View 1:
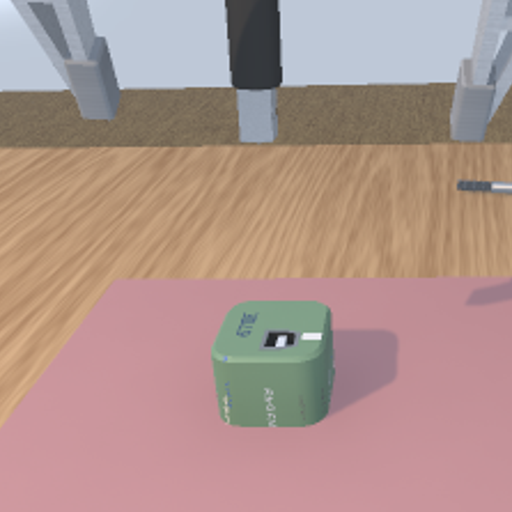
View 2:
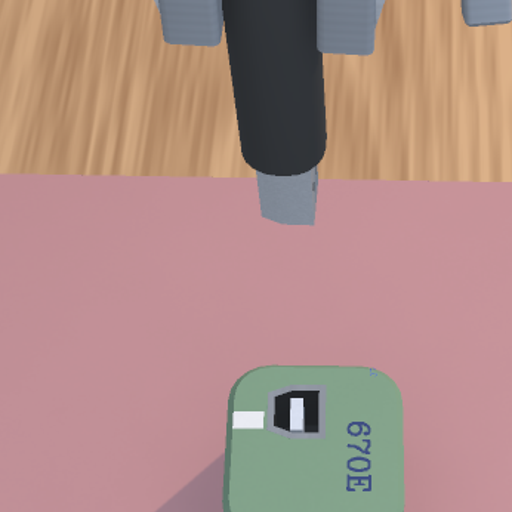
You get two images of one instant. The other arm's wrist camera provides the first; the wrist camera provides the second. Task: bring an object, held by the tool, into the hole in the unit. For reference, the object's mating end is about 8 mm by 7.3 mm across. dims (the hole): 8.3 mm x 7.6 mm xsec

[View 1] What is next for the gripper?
Swing the object's tail end 2° left, pivoting on its tip. Twist it 3° counterclockwise, as seen from its tail end. Move the object 2 mm to the far side. Then push it straight in.
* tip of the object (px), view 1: [260, 138]
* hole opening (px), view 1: [280, 339]
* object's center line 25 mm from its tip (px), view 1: [253, 23]
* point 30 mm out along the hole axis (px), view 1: [270, 233]
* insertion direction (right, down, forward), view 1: [0.04, 0.88, 0.48]
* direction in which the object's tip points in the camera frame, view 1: [0.00, 0.88, 0.48]
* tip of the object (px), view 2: [289, 202]
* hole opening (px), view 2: [296, 411]
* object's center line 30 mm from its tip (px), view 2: [274, 43]
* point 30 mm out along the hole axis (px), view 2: [293, 311]
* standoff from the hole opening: 54 mm
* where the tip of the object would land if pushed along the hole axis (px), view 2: [296, 403]
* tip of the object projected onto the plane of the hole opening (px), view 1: [279, 342]
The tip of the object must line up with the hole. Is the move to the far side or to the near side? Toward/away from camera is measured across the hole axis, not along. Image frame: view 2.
near side
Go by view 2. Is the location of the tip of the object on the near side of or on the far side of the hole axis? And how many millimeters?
far side, 2 mm
